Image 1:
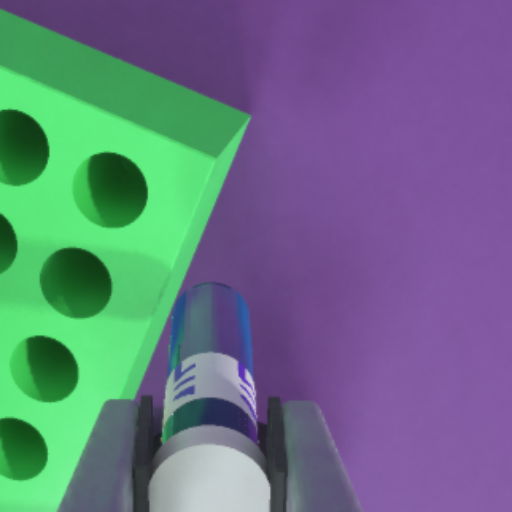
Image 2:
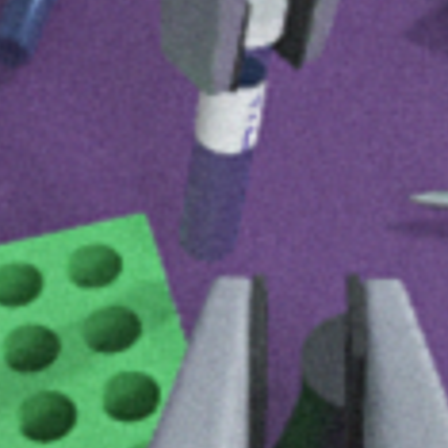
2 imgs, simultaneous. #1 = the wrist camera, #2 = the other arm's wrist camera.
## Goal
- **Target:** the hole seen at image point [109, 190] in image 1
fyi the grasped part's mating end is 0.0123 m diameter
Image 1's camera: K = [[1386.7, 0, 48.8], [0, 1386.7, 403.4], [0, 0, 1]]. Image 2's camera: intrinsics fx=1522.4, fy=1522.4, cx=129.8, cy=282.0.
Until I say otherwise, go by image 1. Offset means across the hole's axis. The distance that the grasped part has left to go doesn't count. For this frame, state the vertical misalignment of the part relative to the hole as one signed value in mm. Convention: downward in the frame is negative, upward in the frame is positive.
-16.0 mm
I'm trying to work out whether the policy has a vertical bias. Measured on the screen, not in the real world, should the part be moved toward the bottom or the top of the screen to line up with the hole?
Top
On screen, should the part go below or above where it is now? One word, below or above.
above
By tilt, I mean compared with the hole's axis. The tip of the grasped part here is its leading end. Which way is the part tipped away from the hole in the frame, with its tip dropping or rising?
dropping
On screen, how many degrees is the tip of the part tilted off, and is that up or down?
1.6°, down
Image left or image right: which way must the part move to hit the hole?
Image left
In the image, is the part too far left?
No
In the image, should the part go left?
Yes
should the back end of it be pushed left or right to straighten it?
left
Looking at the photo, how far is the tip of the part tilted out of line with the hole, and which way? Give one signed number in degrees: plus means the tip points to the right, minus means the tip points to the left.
-11.9°
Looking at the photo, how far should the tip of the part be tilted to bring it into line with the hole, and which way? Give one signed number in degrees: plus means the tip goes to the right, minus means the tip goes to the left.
11.9°
